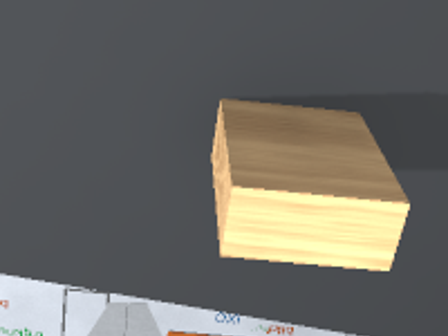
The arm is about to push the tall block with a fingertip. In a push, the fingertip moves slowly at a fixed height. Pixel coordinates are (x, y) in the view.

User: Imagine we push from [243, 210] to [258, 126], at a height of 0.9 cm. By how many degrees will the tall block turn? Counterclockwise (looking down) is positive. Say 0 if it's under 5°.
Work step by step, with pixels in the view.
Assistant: In the view, it goes mostly up.
The center of mass is at [297, 176]. Projected to the push's height, it's at [287, 144].
The push's line passes left of the center of mass.
Pushing up, left of the center of mass, turns it clockwise.
Answer: -27
